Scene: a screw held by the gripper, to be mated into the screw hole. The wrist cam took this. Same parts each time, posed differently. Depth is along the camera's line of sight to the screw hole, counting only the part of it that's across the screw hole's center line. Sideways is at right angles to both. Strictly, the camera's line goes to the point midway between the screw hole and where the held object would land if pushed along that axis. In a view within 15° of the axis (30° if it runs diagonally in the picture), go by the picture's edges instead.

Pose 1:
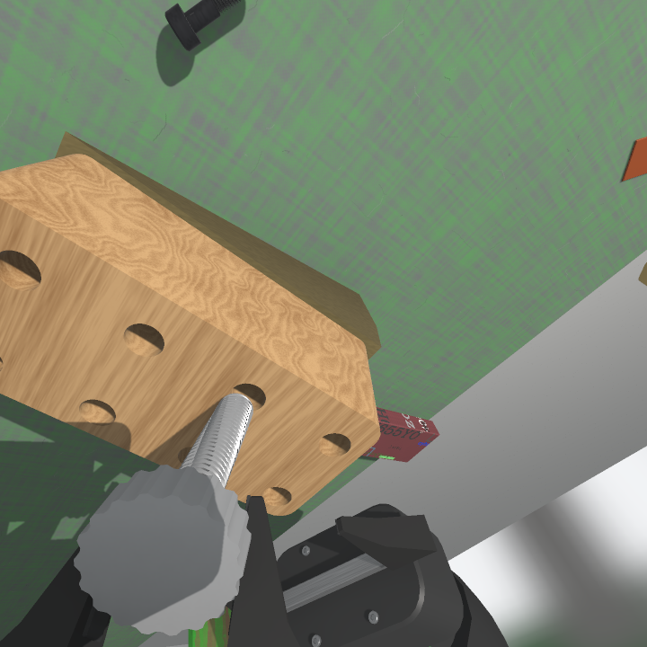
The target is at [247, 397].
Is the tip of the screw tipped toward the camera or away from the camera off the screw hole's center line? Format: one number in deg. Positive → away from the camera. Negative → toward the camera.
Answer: 18
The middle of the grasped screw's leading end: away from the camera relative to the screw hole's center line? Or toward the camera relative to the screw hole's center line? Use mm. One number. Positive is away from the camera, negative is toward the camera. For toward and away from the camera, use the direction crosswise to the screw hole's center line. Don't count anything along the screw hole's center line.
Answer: 4.0
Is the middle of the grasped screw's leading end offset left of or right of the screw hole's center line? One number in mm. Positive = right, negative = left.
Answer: -2.8
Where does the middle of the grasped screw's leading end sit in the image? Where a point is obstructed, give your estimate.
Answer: [236, 408]
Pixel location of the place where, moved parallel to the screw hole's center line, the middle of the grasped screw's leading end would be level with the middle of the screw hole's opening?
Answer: [237, 404]

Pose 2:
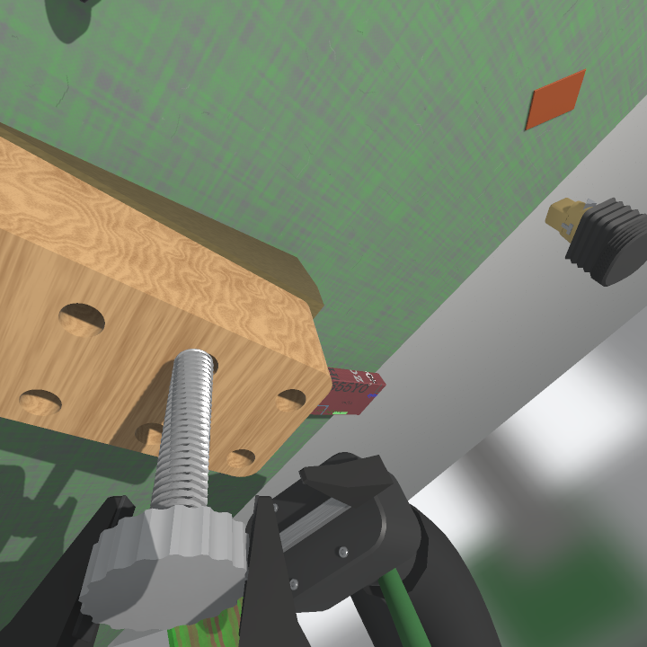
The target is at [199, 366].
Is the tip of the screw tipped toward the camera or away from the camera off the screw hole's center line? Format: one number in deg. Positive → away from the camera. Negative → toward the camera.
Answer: 0
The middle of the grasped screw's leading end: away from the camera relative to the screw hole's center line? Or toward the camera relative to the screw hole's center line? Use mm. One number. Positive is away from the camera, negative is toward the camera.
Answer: -7.4
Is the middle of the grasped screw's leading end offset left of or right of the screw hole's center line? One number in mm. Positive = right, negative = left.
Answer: -2.0
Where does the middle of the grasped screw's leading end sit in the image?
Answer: [194, 362]
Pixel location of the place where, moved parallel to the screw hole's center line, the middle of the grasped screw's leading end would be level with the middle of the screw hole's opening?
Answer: [195, 348]

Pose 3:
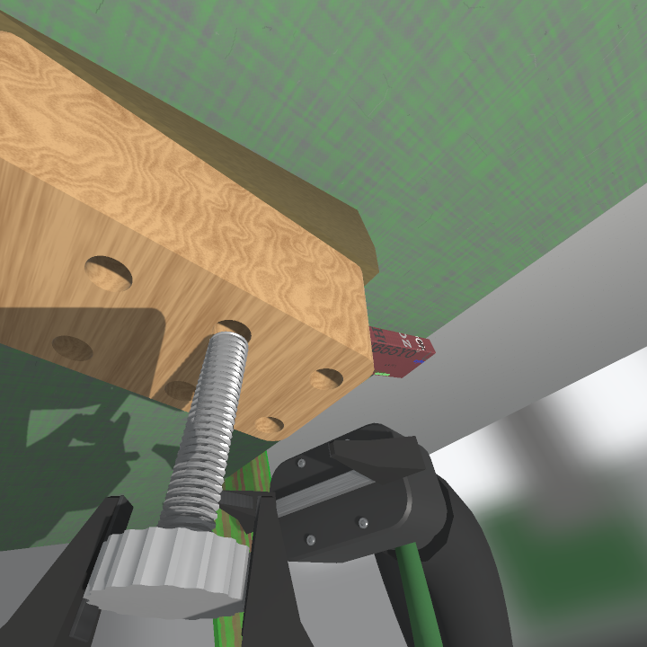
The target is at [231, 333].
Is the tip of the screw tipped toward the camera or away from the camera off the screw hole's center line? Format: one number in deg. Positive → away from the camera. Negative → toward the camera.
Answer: 0
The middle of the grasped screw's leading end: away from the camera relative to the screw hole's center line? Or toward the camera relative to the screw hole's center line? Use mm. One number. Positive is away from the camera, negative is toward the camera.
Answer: 0.0
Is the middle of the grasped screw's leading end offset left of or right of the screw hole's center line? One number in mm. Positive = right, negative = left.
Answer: 0.0
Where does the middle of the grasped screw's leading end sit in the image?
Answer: [229, 343]
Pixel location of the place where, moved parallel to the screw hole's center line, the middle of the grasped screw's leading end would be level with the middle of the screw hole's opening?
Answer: [231, 333]

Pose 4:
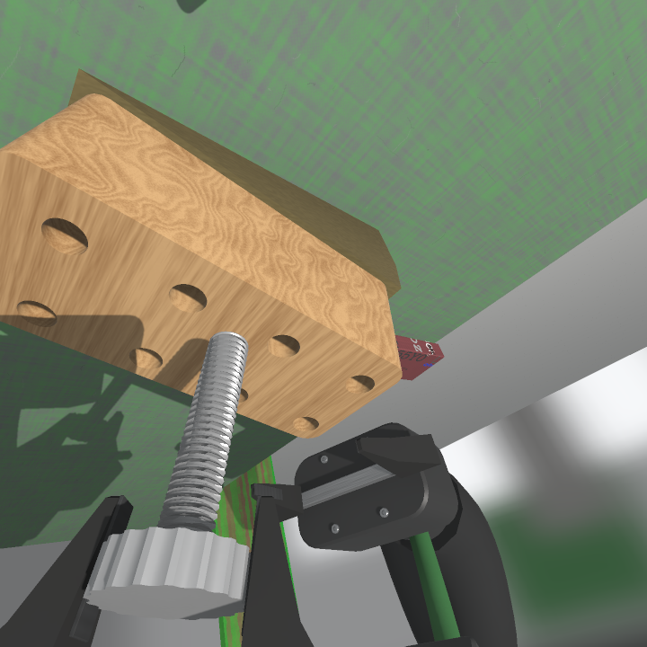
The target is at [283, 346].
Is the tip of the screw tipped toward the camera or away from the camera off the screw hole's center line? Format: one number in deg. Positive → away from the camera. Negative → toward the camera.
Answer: 0
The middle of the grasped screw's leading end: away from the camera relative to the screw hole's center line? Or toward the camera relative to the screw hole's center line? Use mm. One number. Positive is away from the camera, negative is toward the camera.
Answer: -15.2
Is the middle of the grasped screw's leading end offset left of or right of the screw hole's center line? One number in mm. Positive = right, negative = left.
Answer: -17.7
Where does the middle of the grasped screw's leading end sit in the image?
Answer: [229, 343]
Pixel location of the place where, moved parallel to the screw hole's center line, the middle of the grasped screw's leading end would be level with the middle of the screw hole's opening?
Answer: [237, 308]

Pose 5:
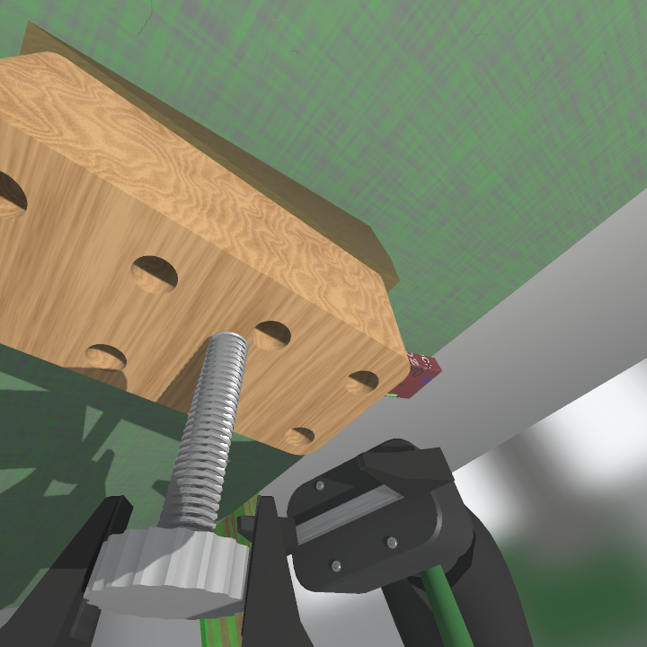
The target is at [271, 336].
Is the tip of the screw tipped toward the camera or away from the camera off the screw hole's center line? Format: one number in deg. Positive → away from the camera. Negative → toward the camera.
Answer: -6
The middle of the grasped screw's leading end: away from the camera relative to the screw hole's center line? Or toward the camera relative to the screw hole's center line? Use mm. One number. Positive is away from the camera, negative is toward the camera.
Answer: 2.9
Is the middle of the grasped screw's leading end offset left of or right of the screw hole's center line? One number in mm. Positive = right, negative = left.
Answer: -12.3
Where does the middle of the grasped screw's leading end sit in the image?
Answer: [229, 343]
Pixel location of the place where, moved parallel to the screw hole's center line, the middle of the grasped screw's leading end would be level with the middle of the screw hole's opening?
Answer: [230, 338]

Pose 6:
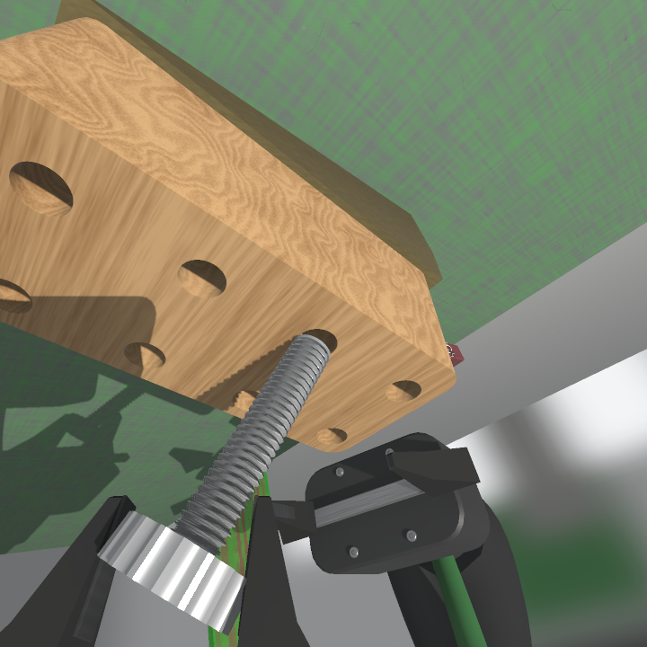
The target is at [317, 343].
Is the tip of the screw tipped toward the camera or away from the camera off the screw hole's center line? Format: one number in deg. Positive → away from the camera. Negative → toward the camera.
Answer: -5
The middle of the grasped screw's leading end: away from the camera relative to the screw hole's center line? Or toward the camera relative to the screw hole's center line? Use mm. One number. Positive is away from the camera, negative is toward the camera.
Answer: -0.7
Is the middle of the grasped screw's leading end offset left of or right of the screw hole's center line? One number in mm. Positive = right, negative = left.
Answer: -1.3
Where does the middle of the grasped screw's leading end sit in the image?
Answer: [312, 347]
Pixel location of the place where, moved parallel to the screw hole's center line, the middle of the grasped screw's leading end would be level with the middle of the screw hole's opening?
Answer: [312, 341]

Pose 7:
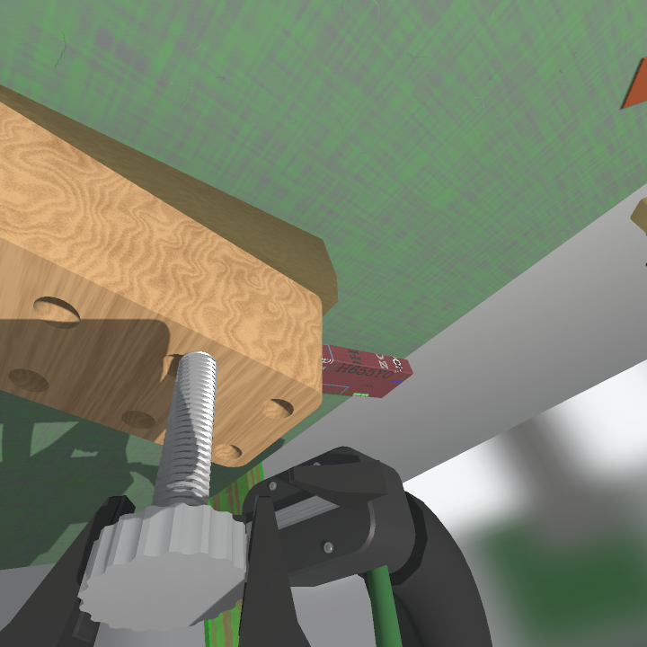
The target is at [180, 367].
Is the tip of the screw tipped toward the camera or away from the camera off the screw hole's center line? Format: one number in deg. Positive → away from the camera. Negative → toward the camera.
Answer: 12
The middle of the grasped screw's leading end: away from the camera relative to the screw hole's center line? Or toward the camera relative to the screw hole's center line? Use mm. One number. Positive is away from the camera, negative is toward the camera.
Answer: -5.6
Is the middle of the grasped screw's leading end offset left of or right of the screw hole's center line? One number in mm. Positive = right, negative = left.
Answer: 5.1
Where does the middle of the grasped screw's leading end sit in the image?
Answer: [198, 364]
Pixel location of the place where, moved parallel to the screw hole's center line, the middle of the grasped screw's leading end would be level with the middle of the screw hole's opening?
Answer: [200, 360]

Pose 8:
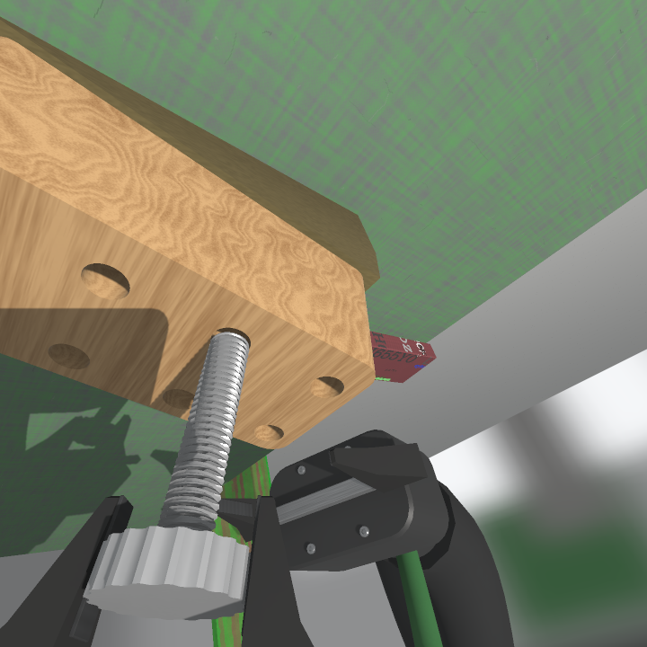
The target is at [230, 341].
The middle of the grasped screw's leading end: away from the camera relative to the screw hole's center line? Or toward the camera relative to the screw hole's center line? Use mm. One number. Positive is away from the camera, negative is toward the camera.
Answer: 0.0
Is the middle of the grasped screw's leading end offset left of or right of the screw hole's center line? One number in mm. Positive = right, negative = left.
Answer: 0.0
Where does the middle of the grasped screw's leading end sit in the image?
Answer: [230, 344]
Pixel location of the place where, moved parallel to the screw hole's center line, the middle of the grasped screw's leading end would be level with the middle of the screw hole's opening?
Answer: [230, 341]
